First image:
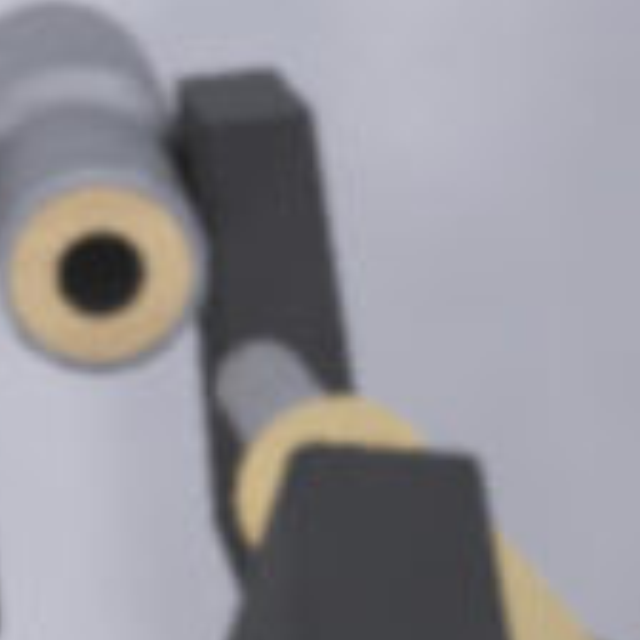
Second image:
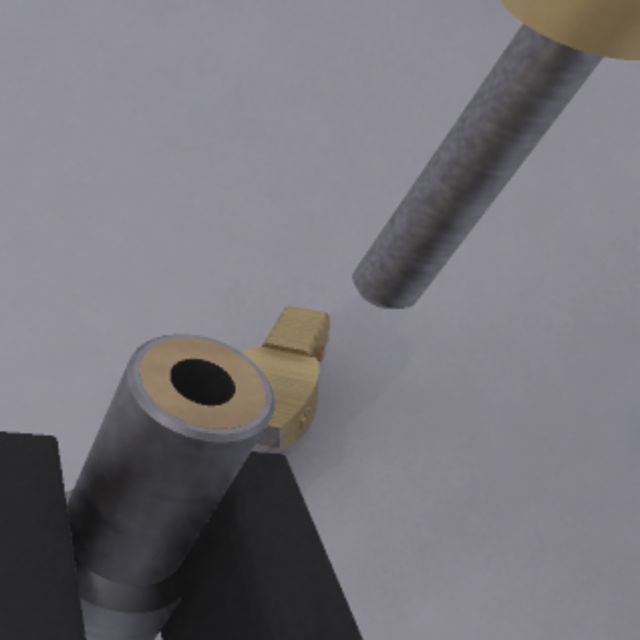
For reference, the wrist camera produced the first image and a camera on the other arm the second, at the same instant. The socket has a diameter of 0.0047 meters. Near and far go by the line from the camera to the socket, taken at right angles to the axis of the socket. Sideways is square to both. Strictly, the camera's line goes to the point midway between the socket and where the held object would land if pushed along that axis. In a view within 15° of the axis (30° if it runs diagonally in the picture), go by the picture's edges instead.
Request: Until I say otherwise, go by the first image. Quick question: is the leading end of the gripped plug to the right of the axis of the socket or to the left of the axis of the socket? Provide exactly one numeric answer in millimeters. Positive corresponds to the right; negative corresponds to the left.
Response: 5.3

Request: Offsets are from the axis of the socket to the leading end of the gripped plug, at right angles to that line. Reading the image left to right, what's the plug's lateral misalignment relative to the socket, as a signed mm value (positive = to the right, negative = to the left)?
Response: +5.3 mm

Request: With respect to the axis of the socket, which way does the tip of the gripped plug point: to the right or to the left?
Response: left

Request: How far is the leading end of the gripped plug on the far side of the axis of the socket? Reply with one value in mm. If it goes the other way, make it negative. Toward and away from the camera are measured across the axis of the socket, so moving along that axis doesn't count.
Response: 4.4

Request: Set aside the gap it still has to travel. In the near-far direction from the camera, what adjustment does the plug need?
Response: Move it nearer the camera.
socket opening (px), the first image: (100, 274)
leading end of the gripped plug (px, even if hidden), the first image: (257, 380)
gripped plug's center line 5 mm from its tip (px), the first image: (277, 408)
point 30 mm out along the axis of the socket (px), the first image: (151, 447)
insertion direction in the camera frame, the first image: [0.09, -0.32, 0.94]
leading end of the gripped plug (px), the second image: (379, 293)
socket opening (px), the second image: (202, 382)
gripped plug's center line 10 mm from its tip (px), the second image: (479, 155)
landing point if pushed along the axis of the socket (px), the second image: (297, 420)
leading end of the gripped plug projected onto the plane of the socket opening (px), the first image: (230, 317)
